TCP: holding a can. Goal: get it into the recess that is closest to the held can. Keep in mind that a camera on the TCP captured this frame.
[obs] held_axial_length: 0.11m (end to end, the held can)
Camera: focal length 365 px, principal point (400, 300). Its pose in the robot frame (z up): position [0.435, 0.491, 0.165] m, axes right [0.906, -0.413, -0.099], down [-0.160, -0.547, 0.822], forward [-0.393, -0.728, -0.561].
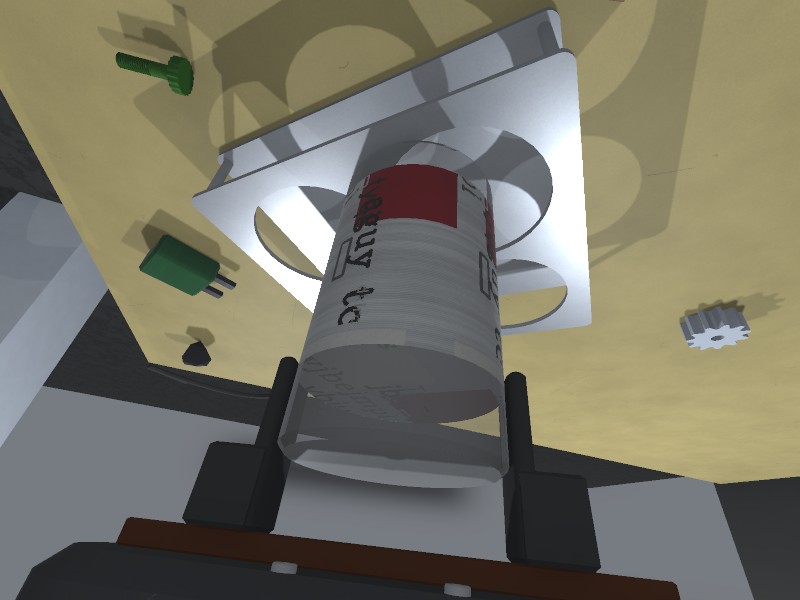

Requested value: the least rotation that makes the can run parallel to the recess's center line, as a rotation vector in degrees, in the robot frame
[0, 0, 0]
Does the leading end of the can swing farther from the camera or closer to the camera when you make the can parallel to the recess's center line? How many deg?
0 deg
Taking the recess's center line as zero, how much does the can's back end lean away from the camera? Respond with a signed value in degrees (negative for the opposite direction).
0
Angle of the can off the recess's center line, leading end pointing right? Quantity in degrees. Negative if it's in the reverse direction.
0
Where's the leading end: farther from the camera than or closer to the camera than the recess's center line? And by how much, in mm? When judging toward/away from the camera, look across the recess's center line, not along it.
0 mm
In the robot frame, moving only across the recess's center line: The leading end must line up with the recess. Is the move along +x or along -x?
+x
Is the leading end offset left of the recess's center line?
yes
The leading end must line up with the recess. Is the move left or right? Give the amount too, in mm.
right, 21 mm
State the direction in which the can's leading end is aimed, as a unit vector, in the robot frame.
[0.00, -0.01, -1.00]
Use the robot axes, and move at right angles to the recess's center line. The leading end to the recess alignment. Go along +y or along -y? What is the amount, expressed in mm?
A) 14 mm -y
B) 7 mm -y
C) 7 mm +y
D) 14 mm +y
B
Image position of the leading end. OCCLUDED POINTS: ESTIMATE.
(419, 203)
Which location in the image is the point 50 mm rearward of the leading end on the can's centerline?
(409, 293)
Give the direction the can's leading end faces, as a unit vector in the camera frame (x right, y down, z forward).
[0.10, -0.82, 0.57]
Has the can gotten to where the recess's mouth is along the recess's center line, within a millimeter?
yes
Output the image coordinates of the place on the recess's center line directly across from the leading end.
(466, 203)
